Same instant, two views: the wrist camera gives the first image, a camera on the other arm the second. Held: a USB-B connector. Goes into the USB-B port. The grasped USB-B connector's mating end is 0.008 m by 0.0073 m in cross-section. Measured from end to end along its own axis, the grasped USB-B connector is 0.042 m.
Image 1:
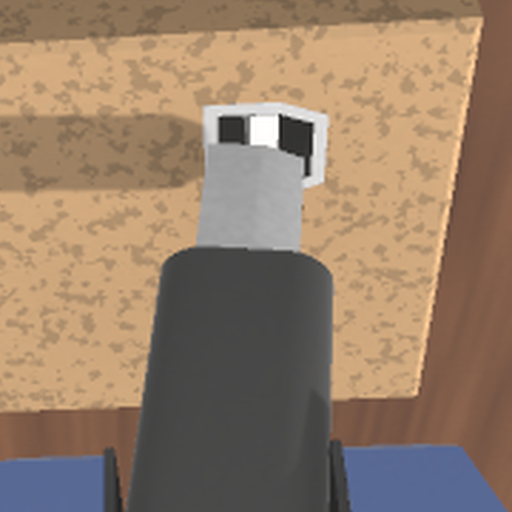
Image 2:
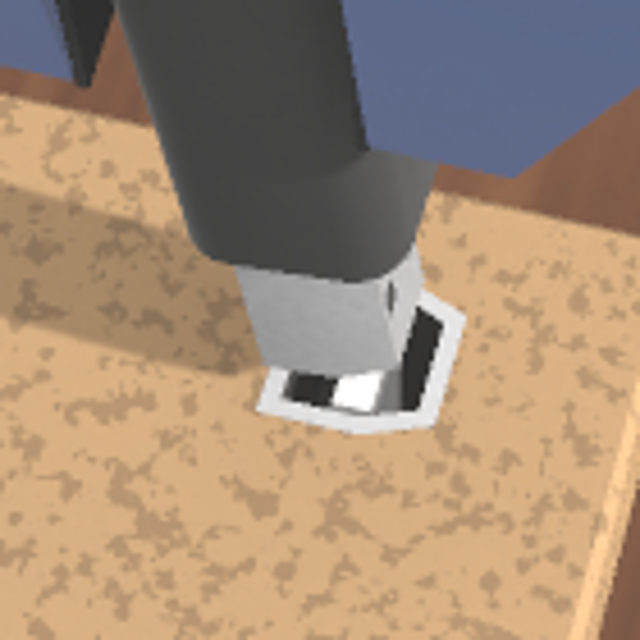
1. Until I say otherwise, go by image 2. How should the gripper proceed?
Tilt the USB-B connector's tail end 7.5° to the right, pivoting on its tip. Shift the USB-B connector 0.9 mm to the right. Then slide it straight in.
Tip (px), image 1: [255, 180]
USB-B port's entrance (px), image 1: [265, 152]
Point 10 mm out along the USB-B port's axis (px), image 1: [276, 242]
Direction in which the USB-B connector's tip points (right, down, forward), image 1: [0.15, -0.72, 0.68]
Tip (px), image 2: [348, 317]
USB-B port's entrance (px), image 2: [365, 351]
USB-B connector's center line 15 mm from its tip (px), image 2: [306, 158]
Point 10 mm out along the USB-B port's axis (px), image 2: [364, 255]
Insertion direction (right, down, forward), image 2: [-0.01, 0.44, 0.90]
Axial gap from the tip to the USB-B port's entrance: 3.2 mm
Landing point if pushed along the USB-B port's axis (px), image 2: [348, 347]
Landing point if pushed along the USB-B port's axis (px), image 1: [252, 152]
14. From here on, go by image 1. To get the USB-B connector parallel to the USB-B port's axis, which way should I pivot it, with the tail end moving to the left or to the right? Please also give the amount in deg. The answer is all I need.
7.7° right
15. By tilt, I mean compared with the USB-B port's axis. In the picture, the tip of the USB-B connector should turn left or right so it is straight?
left
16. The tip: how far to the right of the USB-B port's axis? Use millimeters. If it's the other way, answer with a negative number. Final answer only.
-1.0
